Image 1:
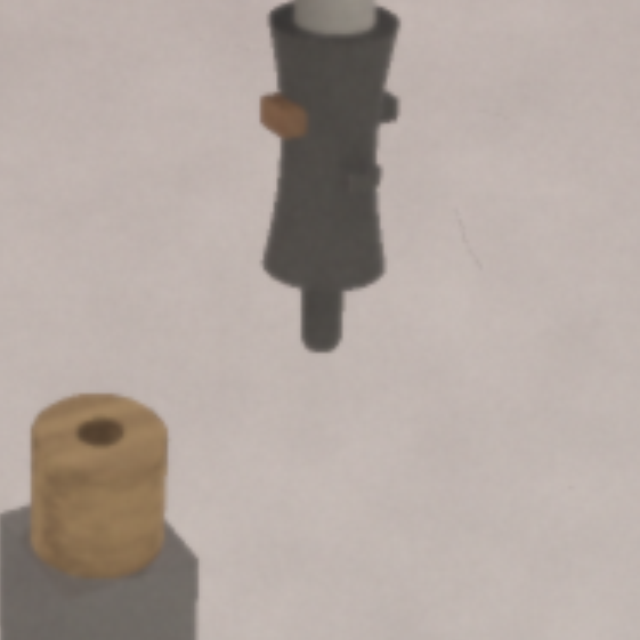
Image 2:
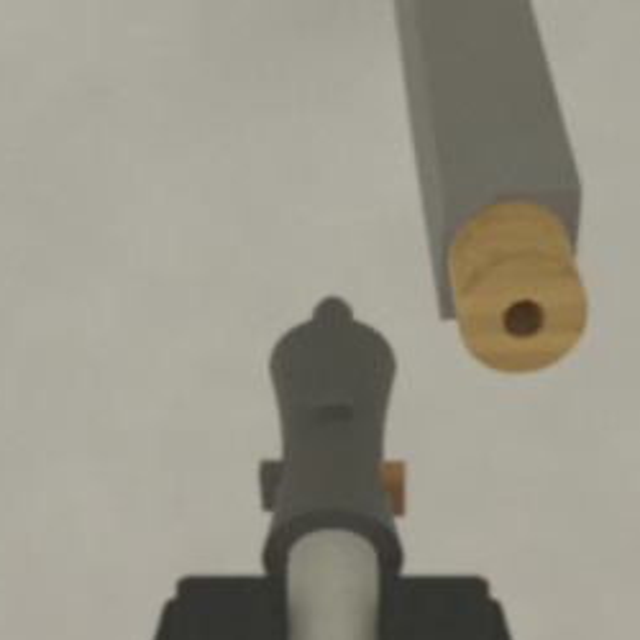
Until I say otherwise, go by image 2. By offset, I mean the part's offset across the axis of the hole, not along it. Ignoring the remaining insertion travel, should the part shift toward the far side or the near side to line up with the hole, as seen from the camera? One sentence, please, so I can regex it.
It should shift toward the far side.
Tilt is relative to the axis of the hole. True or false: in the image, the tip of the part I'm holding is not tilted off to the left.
True
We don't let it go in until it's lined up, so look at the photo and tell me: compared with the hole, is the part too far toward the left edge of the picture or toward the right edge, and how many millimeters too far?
Toward the left edge, 17.2 mm
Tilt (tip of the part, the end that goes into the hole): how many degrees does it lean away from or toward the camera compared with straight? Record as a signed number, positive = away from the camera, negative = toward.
-8°
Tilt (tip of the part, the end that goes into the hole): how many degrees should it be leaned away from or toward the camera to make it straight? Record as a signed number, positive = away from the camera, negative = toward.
8°
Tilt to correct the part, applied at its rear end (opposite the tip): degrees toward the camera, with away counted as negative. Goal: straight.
8°
